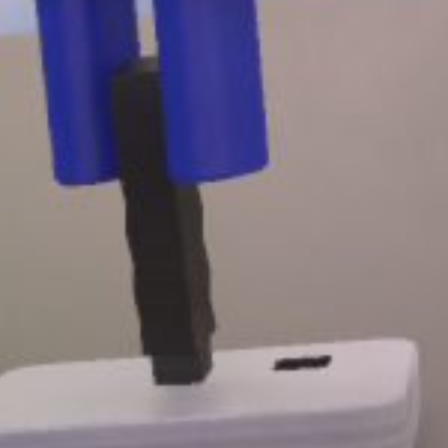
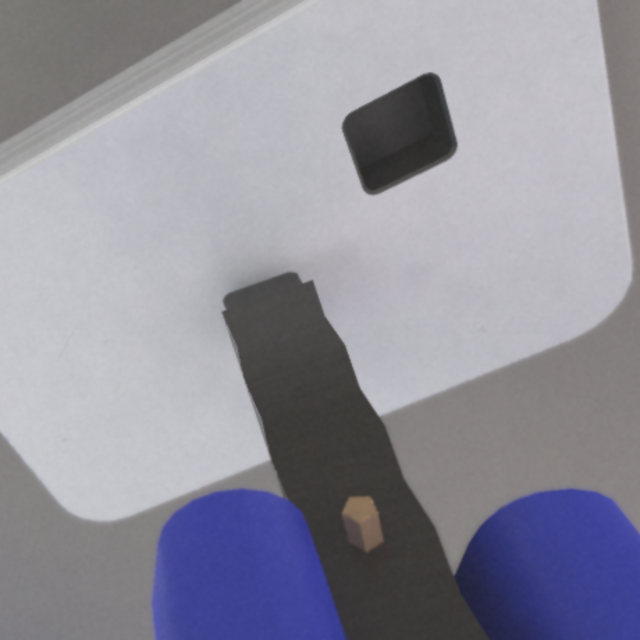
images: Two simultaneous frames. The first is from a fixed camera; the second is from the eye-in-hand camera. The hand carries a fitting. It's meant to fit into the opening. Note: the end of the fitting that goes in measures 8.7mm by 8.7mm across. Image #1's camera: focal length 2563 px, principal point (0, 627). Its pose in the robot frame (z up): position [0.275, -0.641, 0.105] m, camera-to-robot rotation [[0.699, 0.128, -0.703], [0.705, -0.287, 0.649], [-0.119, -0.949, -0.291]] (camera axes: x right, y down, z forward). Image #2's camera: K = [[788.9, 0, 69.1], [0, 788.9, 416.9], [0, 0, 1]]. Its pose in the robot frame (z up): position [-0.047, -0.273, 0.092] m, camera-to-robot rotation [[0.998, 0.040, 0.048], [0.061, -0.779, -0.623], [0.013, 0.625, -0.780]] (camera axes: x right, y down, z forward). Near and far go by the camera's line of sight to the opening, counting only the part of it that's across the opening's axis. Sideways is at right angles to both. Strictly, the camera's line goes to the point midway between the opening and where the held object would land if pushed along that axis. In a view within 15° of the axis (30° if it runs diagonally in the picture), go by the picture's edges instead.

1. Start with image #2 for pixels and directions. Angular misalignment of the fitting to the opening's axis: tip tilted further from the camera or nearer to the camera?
nearer
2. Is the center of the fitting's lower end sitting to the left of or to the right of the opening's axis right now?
left
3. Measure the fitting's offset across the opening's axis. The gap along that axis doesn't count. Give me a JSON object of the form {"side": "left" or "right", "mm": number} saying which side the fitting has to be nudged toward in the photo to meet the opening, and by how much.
{"side": "right", "mm": 20.6}
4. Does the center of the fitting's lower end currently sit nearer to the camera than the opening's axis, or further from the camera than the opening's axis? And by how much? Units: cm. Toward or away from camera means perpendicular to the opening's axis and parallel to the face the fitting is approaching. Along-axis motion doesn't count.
further, 0.85 cm
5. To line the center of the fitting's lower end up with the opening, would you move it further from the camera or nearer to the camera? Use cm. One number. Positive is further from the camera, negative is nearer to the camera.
-0.85
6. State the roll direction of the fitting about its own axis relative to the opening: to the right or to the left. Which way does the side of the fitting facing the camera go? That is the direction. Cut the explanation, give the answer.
right
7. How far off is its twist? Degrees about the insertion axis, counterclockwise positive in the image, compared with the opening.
-8
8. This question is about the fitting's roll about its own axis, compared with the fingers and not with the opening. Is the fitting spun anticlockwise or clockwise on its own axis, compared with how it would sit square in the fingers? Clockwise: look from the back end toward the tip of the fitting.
anticlockwise
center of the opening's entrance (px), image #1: (302, 363)
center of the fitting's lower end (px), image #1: (183, 376)
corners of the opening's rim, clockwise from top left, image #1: (278, 359), (330, 355), (326, 367), (273, 371)
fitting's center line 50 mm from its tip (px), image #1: (148, 90)
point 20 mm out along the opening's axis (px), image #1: (292, 250)
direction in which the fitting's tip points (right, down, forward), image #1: [0.14, 0.91, 0.39]
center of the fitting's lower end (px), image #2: (265, 309)
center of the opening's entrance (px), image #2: (400, 136)
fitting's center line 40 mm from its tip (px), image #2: (387, 610)
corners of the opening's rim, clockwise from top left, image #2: (342, 120), (434, 72), (456, 153), (368, 195)
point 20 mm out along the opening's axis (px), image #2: (482, 221)
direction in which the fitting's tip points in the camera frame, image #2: [-0.06, -0.70, 0.72]
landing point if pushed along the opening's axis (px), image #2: (263, 302)
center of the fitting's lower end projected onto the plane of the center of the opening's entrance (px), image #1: (184, 385)
